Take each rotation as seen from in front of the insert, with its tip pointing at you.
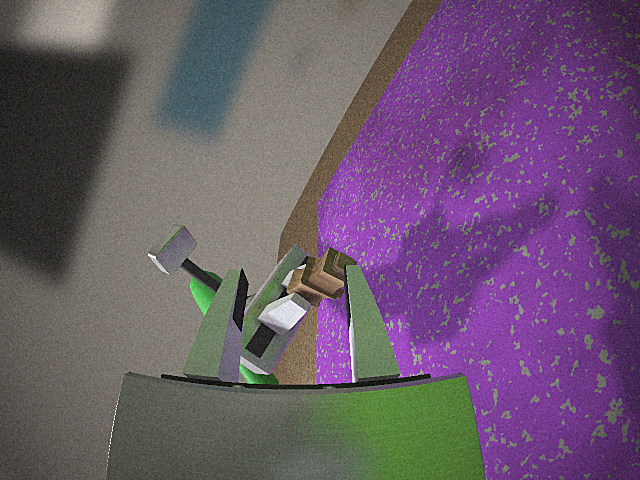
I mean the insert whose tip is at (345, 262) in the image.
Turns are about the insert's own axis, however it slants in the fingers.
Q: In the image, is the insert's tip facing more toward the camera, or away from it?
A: Toward
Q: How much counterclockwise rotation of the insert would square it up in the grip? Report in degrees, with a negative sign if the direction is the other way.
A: -12.2
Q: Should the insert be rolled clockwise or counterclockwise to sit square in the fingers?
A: Clockwise
